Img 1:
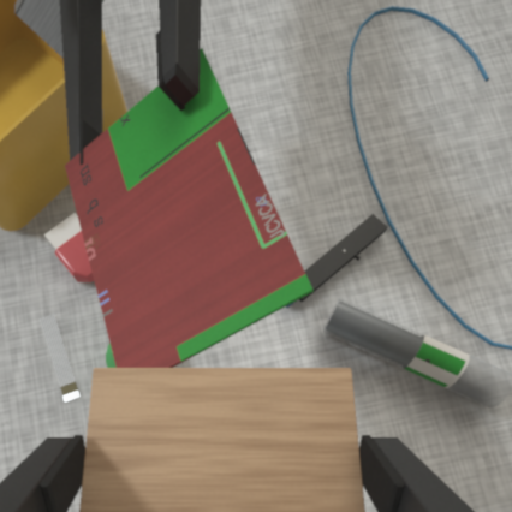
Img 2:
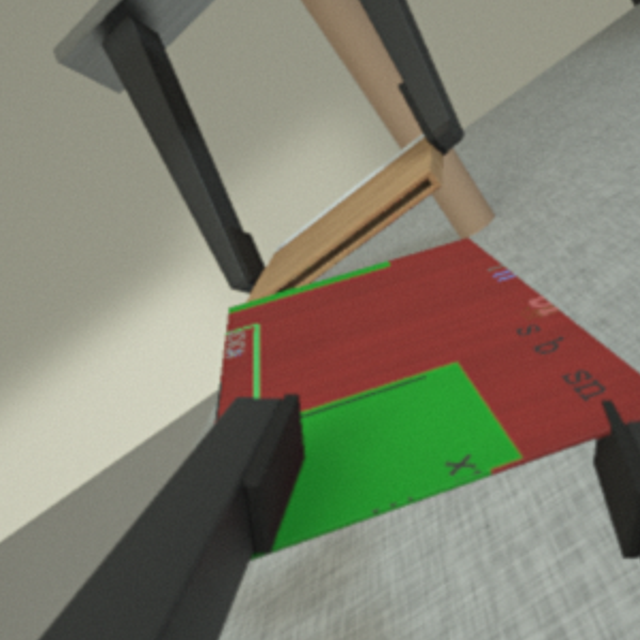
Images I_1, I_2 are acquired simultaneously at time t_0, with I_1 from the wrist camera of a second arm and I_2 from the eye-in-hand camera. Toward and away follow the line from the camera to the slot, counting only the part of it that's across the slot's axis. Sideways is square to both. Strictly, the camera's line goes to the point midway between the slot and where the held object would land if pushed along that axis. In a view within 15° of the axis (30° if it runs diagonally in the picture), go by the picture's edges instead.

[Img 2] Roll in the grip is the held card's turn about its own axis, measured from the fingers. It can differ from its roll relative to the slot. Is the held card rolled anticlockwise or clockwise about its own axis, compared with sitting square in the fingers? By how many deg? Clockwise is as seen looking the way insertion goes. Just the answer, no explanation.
anticlockwise, 14°

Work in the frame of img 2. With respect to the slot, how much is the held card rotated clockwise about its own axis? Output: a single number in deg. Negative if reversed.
+25

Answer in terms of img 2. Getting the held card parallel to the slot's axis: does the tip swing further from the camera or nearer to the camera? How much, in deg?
nearer, 14°

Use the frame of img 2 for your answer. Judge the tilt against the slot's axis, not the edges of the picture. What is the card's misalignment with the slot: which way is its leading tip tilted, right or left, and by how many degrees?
Left, 11 degrees

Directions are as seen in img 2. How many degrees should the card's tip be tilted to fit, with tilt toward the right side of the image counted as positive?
11°
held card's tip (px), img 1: (209, 347)
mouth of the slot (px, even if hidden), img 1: (222, 371)
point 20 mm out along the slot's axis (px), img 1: (222, 295)
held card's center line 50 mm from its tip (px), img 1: (158, 197)
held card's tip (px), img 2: (352, 273)
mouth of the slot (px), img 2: (335, 252)
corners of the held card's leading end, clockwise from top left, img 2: (235, 305), (462, 238), (462, 242), (236, 309)
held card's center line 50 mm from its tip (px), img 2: (392, 359)
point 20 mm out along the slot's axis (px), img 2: (320, 291)
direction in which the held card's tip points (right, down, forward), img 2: [-0.28, -0.41, 0.87]
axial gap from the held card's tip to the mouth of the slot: 8 mm
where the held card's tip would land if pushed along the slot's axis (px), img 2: (357, 258)
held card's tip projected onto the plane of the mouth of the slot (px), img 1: (209, 377)

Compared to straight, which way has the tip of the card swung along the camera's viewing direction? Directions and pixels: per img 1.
Toward the camera

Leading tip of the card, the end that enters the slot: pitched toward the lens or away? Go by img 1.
Toward the lens
